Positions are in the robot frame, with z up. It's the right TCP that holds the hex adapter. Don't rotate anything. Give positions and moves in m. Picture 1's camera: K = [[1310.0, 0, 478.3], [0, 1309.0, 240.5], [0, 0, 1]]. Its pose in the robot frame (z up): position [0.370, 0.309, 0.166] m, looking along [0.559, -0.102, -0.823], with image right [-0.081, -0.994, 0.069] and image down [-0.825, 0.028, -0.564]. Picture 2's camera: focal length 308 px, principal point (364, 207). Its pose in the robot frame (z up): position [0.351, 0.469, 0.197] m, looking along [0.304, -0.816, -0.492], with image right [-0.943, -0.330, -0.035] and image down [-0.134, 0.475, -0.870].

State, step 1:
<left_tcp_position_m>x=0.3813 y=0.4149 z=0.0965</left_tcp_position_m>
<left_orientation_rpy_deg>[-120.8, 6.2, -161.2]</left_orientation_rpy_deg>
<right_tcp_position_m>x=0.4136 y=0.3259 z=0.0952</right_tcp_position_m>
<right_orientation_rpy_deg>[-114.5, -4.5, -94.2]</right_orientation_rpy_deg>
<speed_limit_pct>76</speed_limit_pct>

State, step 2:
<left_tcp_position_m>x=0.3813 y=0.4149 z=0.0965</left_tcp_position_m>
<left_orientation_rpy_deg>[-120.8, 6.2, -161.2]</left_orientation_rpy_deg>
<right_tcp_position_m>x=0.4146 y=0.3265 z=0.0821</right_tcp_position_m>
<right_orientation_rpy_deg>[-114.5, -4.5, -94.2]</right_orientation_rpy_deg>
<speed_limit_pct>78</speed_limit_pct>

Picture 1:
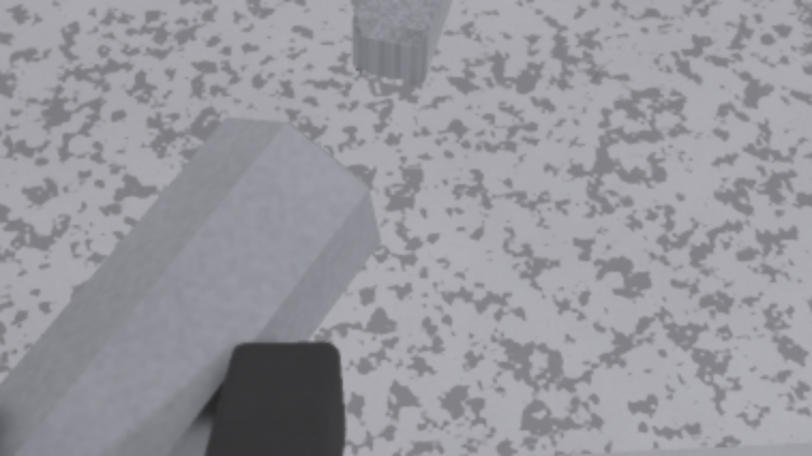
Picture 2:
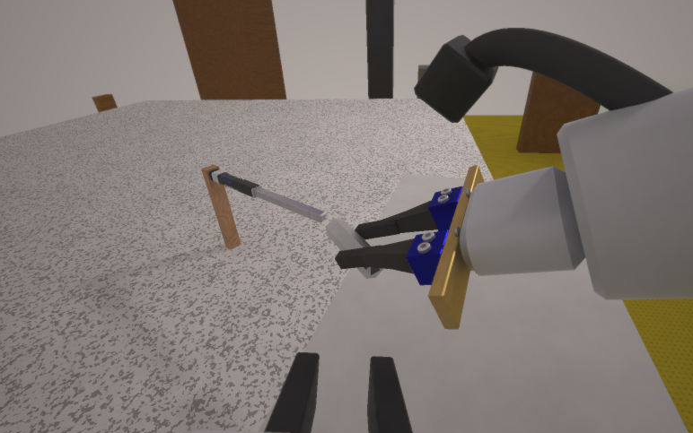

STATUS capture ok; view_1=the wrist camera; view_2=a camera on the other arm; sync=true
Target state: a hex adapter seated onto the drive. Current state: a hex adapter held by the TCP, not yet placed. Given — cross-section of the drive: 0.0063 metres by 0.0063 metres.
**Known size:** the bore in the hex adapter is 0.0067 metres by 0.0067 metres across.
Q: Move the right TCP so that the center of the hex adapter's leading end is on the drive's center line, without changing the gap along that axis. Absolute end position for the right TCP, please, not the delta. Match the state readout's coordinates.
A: x=0.4137 y=0.3237 z=0.0833

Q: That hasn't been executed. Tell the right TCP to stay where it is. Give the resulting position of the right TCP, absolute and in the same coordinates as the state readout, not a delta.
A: x=0.4146 y=0.3265 z=0.0821
